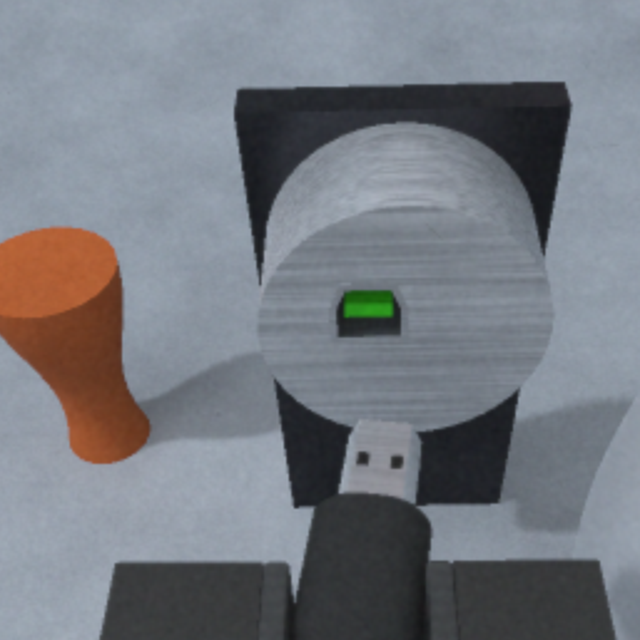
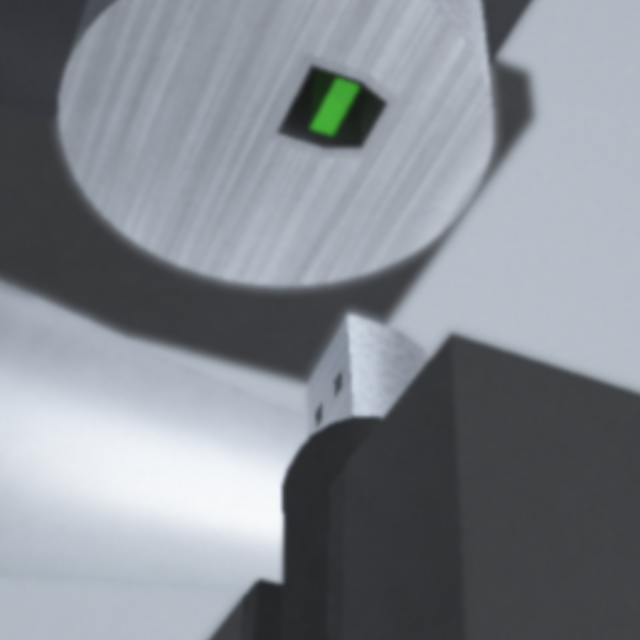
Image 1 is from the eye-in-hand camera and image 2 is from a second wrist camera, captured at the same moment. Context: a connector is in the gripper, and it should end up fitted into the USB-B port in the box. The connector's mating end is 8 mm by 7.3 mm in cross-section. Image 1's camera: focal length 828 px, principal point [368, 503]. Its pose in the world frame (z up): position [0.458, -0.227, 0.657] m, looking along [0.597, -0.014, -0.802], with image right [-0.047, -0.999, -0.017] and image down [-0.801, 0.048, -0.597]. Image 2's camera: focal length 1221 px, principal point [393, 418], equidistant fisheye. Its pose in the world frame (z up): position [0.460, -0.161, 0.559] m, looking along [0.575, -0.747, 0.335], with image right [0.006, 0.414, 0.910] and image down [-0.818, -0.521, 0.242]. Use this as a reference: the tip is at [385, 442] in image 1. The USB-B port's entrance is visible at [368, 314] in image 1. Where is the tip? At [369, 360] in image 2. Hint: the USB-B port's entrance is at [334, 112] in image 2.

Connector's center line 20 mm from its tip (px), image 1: [362, 596]
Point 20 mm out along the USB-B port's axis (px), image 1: [370, 424]
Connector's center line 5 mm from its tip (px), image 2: [372, 405]
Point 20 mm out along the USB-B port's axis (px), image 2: [328, 270]
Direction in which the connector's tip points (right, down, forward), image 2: [-0.07, -0.72, 0.69]
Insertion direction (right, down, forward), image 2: [-0.01, -0.80, 0.60]
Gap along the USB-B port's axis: 27 mm
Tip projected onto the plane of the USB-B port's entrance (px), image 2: [370, 139]
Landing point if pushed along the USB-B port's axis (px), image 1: [380, 287]
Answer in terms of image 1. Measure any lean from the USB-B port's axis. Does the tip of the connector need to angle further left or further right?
Further left
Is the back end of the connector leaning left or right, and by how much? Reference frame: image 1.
Left, 8°
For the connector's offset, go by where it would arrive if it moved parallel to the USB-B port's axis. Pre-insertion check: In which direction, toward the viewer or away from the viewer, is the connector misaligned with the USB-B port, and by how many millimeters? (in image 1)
Toward the viewer, 4 mm
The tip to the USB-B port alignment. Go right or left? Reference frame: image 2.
Left
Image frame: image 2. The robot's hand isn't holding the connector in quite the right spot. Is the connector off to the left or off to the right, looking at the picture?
It's off to the right.
